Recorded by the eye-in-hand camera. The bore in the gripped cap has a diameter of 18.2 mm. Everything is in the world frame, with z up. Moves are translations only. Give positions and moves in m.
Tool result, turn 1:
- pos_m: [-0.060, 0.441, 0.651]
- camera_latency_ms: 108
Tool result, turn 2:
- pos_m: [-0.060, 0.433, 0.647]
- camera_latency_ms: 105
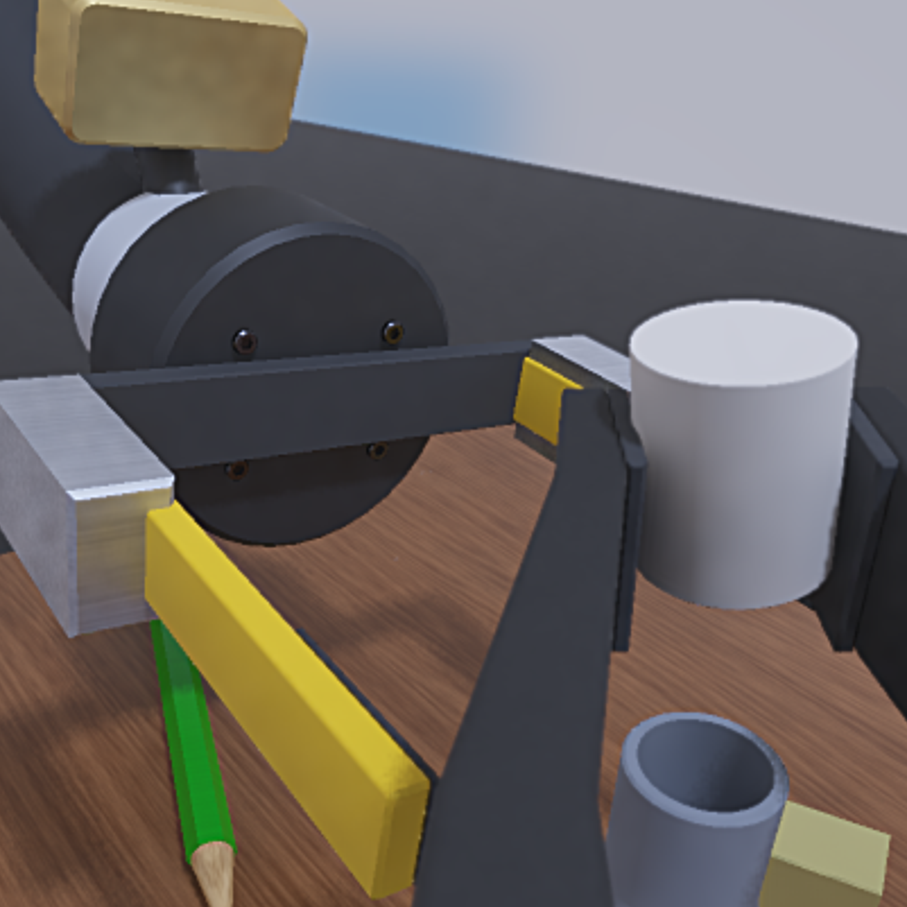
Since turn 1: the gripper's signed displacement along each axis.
[0.000, -0.008, -0.004]
